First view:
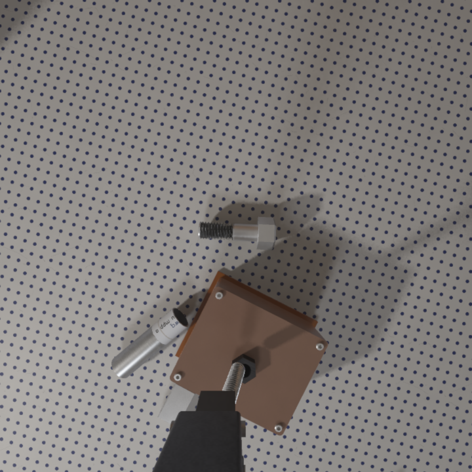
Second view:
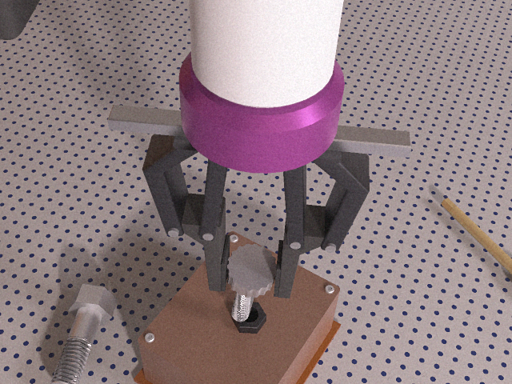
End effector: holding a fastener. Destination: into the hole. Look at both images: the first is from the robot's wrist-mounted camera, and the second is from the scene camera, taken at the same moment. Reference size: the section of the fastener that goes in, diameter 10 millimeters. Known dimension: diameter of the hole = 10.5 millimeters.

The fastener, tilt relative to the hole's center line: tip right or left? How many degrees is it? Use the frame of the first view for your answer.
right, 12 degrees
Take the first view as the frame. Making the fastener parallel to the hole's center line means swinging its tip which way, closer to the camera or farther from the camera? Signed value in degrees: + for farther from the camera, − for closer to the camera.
5
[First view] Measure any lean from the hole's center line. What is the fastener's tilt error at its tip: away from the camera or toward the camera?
The tip is off by 5° toward the camera.
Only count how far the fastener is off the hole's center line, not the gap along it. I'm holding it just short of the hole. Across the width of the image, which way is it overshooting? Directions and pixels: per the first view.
To the left.
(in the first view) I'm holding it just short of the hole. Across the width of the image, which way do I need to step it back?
To the right.
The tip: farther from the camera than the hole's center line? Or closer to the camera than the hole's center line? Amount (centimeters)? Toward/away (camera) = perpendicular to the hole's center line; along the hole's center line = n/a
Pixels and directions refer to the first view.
closer, 0.5 cm
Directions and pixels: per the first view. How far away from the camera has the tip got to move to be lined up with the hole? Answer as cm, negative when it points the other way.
0.5
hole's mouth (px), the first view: (243, 370)
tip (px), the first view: (238, 368)
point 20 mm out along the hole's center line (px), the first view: (244, 386)
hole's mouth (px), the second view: (249, 314)
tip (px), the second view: (240, 313)
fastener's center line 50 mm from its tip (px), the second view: (249, 279)
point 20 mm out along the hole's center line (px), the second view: (250, 294)
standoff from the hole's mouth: 0.6 cm
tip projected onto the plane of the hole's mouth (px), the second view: (239, 319)
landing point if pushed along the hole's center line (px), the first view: (238, 364)
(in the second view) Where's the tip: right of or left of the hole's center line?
left
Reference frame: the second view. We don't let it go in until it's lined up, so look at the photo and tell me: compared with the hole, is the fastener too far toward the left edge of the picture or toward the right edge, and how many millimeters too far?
Toward the left edge, 5 mm
